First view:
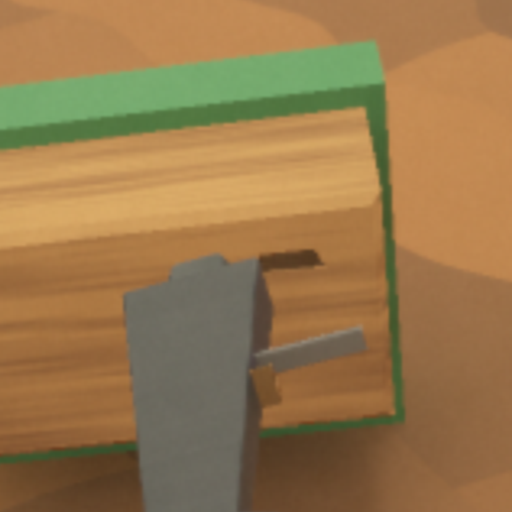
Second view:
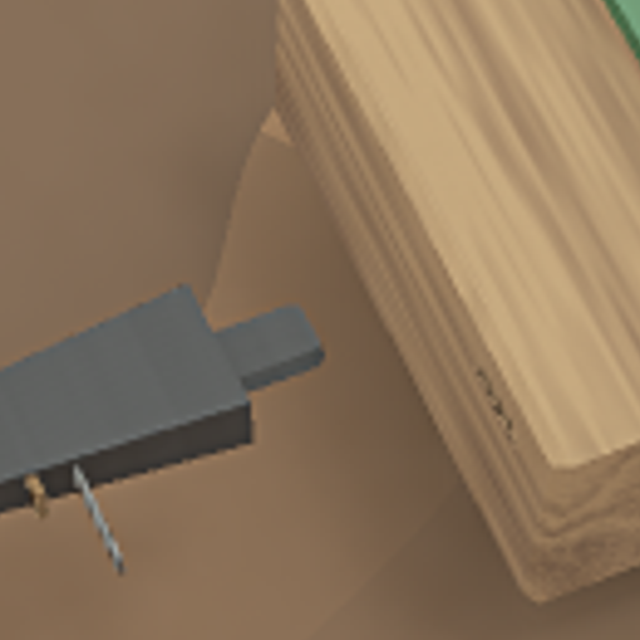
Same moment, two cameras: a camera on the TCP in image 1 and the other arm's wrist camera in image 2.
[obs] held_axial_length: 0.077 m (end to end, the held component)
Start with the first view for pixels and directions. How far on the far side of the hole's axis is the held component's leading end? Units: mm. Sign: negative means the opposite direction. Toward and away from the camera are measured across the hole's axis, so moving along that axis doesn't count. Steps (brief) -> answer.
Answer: The first view: tip at [198, 263], hole at [287, 261]
The second view: tip at [310, 329], hole at [496, 402]
Let g be the gap along the axis, d the offset away from the first view's camera, and s the offset to the right in the first view
s ≈ -9.7 mm
In the first view it looks -0.7 mm out along the axis: 0.45 g + 0.89 d + 0.05 s = -0.7
In the second view it looks 12.5 mm out along the axis: 0.97 g + 0.25 d - 0.09 s = 12.5
Solving: g = 13.9 mm, d = -7.2 mm
Answer: -7.2

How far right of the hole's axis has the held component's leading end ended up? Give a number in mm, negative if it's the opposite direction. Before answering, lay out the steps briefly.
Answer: Tip at [198, 263], hole at [287, 261]
Gap along the axis ≈ 14.0 mm
Pushed straight in, it lands at [198, 205]
Its miss has a component of 86.8 px left
Scale that way ≈ 8.96 px/mm
Offset = 86.8 / 8.96 = 9.7 mm
Answer: -9.7

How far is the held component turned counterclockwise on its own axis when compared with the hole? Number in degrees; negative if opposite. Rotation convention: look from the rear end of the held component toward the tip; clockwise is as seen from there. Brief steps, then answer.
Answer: Across its tip, its midline runs from [172, 270] to [224, 256]
Matched to the hole, that would run from [171, 266] to [225, 260]
So it's rolled about 10° counterclockwise
Answer: 10
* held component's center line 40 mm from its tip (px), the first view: [197, 479]
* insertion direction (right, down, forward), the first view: [0.02, -0.60, 0.80]
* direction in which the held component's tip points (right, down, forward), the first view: [0.02, -0.60, 0.80]
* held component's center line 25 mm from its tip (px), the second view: [38, 429]
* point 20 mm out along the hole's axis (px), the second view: [287, 481]
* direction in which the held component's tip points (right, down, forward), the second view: [0.92, -0.34, 0.20]
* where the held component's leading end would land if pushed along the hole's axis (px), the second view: [458, 274]

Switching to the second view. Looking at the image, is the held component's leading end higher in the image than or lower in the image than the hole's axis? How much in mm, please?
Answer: higher, 11.7 mm
